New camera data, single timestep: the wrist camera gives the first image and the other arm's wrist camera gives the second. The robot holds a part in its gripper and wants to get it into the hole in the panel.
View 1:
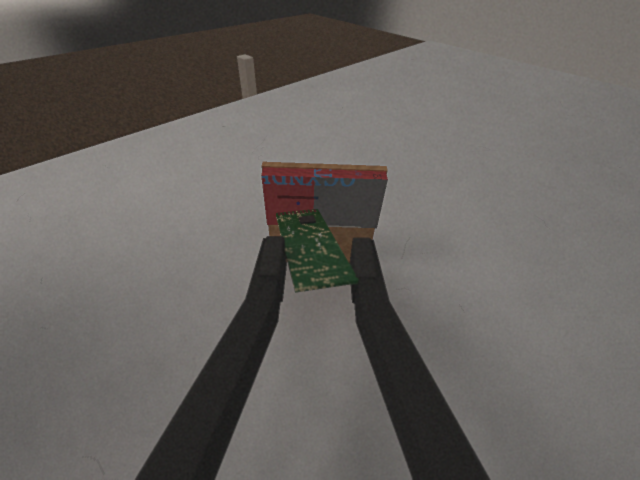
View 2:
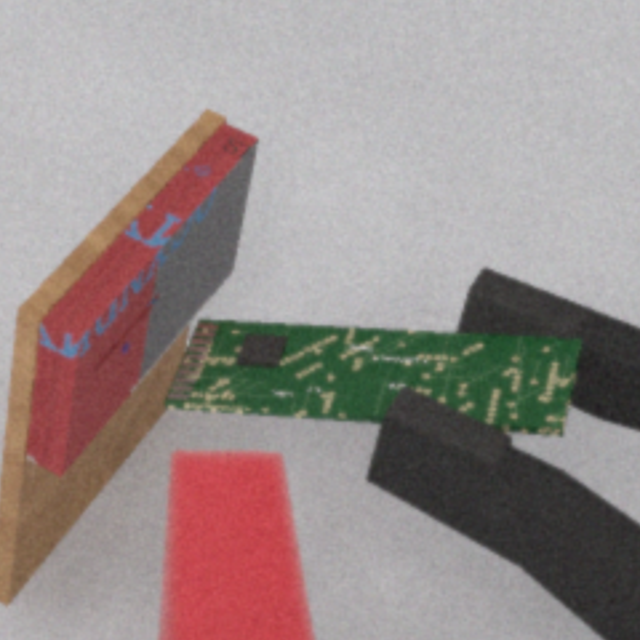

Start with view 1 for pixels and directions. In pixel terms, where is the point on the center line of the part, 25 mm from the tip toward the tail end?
[305, 233]

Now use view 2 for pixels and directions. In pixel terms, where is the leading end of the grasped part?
[182, 362]

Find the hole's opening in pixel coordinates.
[127, 332]

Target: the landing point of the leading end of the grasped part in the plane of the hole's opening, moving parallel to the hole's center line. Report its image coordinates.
[126, 335]

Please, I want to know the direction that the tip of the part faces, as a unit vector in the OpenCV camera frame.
[-0.93, -0.03, 0.35]

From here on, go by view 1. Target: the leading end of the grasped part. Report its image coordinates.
[297, 212]

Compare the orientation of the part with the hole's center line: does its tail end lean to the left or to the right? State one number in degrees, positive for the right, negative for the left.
11

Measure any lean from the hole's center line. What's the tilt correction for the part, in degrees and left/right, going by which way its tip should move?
11° right

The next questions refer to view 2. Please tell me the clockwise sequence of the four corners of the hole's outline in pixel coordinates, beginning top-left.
[159, 292], [157, 300], [94, 373], [95, 365]

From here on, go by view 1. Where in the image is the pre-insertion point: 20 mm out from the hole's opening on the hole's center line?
[295, 222]

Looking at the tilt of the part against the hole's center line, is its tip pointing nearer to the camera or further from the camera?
further

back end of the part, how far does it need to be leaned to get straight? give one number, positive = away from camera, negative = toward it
+19°

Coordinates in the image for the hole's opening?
[298, 197]

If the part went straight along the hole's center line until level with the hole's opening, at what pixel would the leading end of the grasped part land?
[298, 198]

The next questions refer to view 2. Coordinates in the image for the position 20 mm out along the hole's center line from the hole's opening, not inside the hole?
[229, 382]

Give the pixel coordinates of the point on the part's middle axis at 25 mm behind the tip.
[325, 371]

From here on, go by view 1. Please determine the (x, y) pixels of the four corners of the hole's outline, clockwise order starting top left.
[277, 195], [318, 196], [318, 199], [277, 198]
